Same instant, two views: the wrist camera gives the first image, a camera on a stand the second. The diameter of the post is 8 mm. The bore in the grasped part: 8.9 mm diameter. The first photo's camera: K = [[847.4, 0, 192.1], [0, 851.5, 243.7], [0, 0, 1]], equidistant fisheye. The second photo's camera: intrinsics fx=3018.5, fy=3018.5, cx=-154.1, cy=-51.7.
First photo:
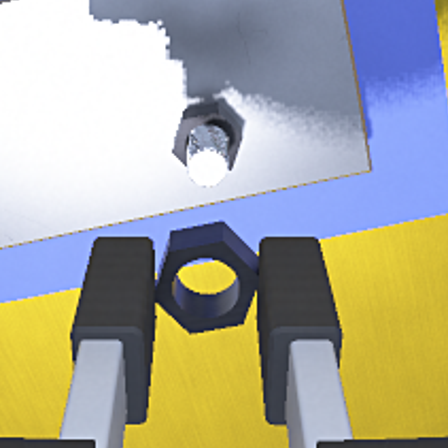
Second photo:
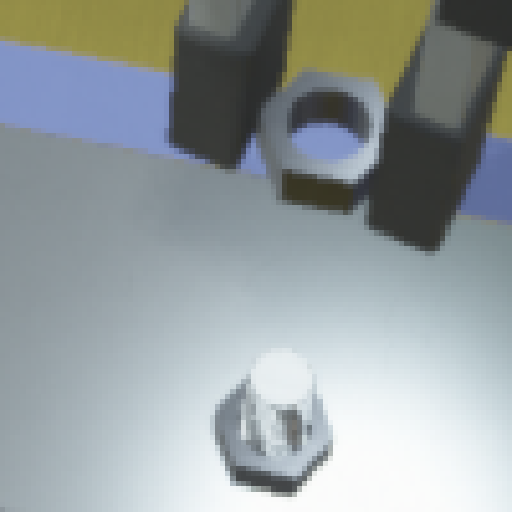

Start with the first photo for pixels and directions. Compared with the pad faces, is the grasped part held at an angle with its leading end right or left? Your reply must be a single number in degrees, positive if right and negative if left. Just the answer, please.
+1
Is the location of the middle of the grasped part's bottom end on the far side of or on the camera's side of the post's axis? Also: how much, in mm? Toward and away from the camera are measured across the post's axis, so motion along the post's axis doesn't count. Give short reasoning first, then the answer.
The first photo: leading end at (207, 265), post at (207, 168)
The second photo: leading end at (324, 159), post at (281, 378)
Let g be the gap along the axis, d the offset away from the first photo's camera, and s the offset to the right in the first photo
s ≈ 0.0 mm
In the first photo it looks 13.5 mm out along the axis: 0.38 g + 0.92 d = 13.5
In the second photo it looks 23.4 mm out along the axis: 0.44 g - 0.86 d - 0.24 s = 23.4
Solving: g = 45.3 mm, d = -4.0 mm
Answer: 4.0 mm to the camera's side
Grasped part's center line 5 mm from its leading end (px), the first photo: (206, 282)
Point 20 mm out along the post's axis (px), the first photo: (207, 214)
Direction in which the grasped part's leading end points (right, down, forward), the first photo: [0.04, -0.43, 0.90]
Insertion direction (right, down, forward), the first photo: [0.02, -0.46, 0.89]
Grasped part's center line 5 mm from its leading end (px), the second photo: (328, 133)
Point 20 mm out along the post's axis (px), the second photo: (293, 299)
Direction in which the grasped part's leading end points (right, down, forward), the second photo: [0.06, 0.59, 0.80]
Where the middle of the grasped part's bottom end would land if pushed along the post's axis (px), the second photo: (294, 350)
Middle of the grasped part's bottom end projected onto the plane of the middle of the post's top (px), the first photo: (207, 149)
